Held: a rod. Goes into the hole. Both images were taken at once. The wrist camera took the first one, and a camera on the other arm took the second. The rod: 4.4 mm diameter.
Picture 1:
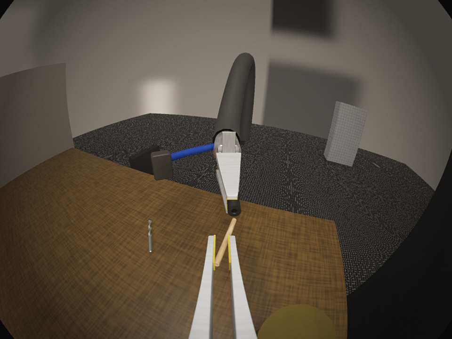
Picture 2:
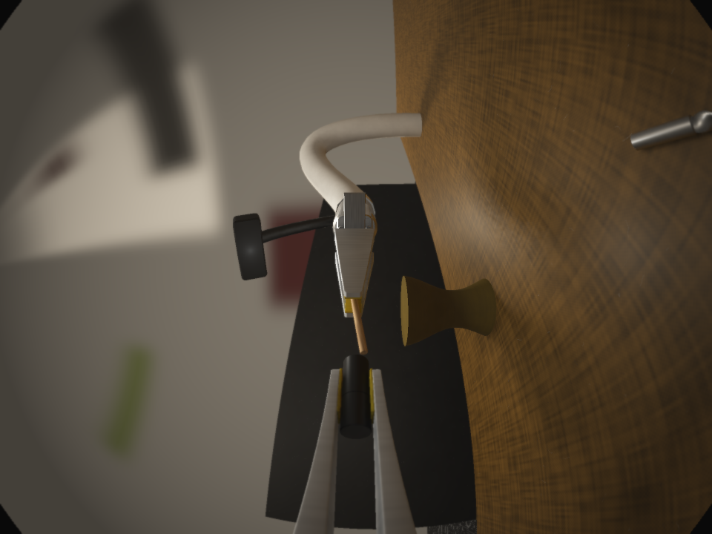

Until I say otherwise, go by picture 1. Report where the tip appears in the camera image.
[234, 220]
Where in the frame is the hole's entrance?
[234, 211]
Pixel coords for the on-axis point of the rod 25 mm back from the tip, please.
[228, 235]
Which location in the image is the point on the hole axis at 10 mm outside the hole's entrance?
[235, 218]
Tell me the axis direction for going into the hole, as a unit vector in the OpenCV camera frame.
[-0.02, -0.42, 0.91]
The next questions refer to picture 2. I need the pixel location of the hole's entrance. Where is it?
[356, 363]
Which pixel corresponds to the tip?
[364, 352]
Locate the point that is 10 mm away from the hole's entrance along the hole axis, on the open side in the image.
[356, 350]
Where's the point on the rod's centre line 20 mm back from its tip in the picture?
[358, 324]
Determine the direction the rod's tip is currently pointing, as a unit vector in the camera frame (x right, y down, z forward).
[0.14, 0.65, -0.75]
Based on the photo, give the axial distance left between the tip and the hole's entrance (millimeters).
8
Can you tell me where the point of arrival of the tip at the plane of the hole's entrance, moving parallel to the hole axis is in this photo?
[364, 362]
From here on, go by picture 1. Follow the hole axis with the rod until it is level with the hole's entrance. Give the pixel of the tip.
[233, 214]
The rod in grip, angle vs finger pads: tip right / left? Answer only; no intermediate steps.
Right
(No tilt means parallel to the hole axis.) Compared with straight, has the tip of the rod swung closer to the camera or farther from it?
farther
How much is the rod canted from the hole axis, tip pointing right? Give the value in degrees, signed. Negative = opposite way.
15
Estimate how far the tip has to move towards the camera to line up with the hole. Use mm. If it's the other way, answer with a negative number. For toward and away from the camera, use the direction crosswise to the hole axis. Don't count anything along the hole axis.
4
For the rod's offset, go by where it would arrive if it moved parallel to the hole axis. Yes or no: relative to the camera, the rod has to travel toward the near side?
Yes
